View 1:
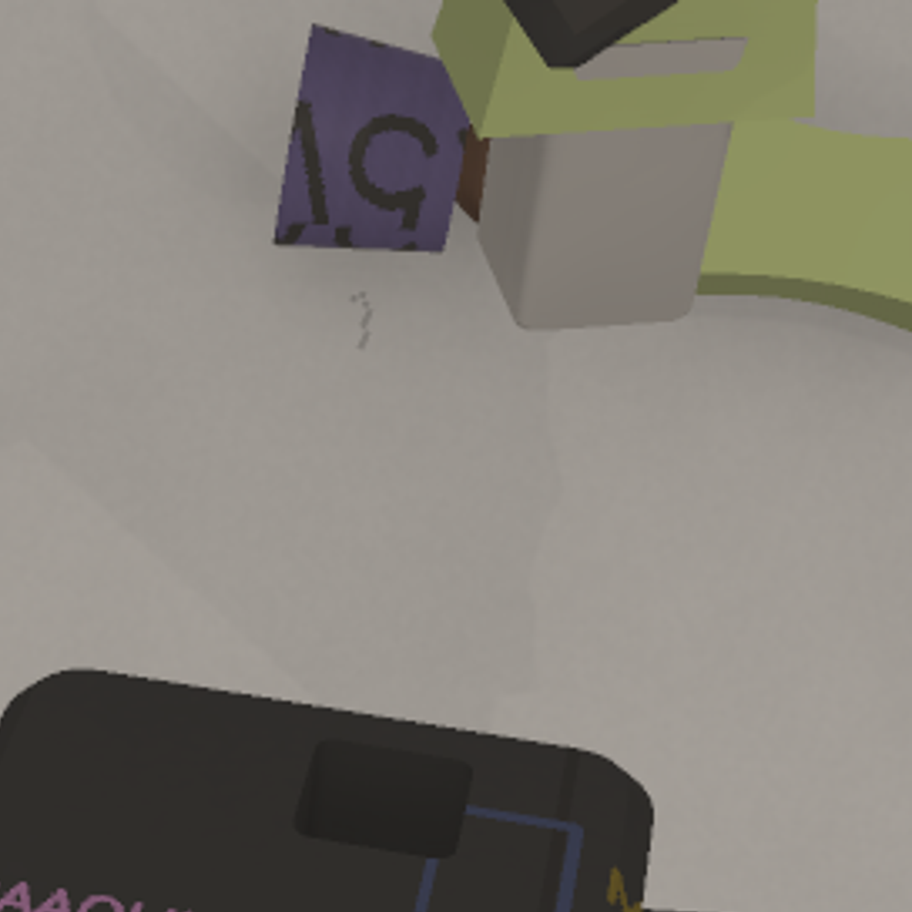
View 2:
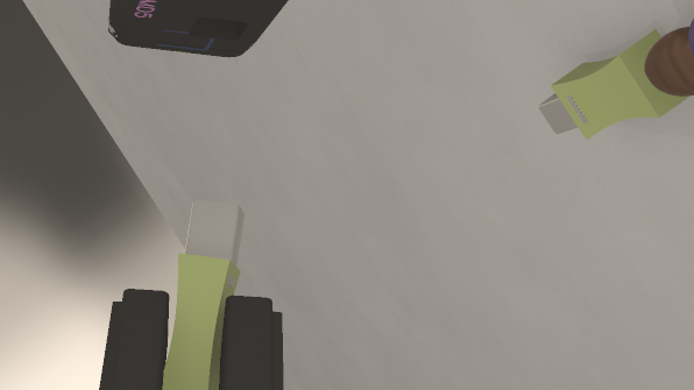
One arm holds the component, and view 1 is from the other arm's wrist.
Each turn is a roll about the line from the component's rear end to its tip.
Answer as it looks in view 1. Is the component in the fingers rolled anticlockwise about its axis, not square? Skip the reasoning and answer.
Yes

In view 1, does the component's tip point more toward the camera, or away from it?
Away
